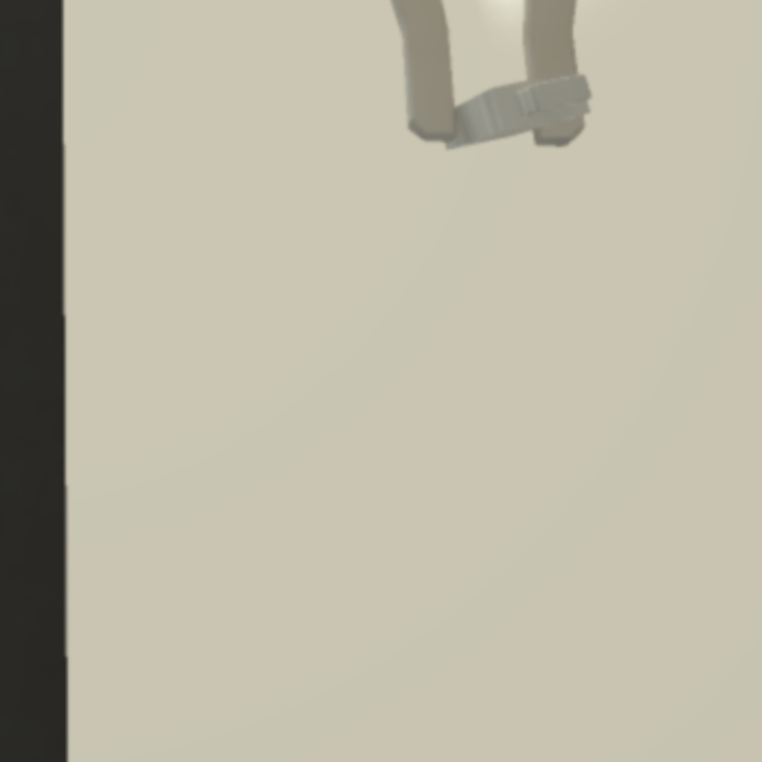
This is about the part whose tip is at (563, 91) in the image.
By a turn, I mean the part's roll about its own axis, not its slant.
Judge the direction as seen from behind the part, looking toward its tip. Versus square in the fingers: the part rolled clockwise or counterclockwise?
Clockwise
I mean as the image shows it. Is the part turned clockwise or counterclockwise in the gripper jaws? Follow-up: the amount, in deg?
15° counterclockwise
